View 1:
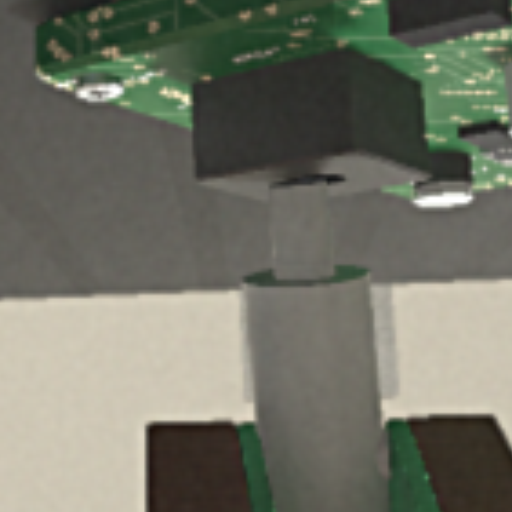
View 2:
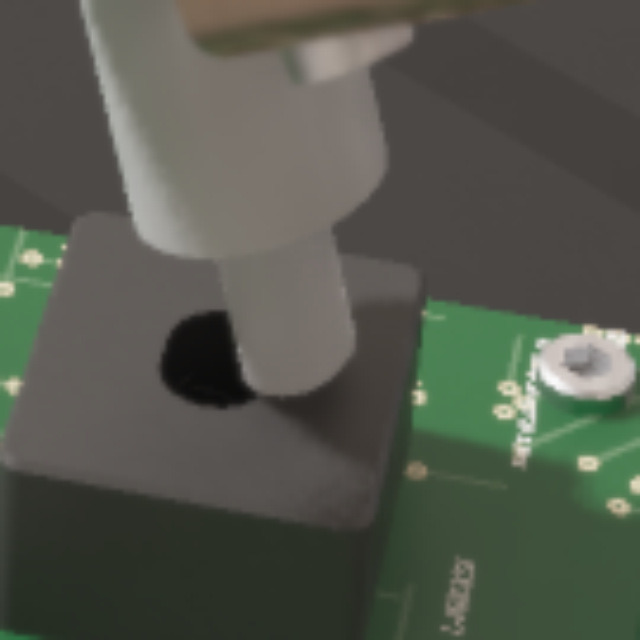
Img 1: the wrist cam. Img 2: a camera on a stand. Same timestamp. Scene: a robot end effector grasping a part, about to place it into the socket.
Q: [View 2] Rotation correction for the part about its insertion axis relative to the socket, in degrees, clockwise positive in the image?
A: -21

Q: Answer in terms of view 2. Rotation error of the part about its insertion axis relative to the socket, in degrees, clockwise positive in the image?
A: +21

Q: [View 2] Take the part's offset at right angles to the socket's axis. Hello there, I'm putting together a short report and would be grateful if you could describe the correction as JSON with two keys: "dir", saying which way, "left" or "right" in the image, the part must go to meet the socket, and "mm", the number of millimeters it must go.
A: {"dir": "left", "mm": 4.0}

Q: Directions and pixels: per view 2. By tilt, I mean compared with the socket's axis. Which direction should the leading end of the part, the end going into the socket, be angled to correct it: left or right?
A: left

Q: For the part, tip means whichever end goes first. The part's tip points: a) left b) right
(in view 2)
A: b

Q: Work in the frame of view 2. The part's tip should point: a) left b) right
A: a

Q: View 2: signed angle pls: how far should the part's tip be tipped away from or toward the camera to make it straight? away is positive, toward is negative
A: +10°

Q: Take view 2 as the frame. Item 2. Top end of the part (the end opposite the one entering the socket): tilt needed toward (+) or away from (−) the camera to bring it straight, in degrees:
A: 10°

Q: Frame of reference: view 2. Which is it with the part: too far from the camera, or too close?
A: Too close to the camera, 0.7 mm.

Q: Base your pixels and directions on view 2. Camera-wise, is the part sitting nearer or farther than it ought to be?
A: nearer

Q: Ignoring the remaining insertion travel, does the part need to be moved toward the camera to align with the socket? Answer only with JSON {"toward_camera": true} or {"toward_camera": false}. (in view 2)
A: {"toward_camera": false}
